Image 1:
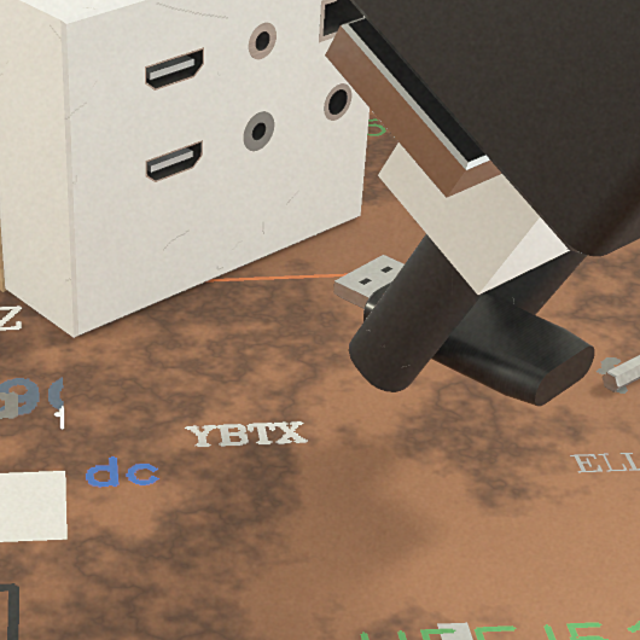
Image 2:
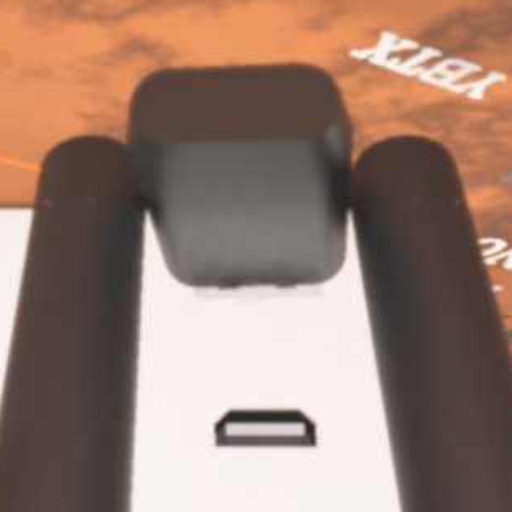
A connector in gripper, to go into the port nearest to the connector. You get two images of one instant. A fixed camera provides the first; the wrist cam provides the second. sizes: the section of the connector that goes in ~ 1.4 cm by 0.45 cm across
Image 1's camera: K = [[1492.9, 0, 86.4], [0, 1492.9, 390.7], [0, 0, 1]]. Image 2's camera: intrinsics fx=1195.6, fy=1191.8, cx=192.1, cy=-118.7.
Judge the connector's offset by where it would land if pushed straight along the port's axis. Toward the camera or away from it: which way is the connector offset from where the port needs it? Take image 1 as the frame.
Away
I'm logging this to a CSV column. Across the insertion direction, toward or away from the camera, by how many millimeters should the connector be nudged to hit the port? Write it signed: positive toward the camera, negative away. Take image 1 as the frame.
5.9
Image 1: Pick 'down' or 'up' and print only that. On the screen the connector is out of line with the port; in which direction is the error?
down
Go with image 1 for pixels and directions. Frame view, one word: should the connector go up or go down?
up
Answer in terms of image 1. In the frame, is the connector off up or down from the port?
down
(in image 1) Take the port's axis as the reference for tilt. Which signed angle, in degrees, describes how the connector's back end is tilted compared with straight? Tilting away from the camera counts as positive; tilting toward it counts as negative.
+3.9°
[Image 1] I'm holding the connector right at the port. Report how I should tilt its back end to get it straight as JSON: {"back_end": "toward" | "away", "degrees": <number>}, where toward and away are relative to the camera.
{"back_end": "toward", "degrees": 3.9}
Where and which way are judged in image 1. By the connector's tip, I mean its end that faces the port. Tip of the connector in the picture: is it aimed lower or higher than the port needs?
lower
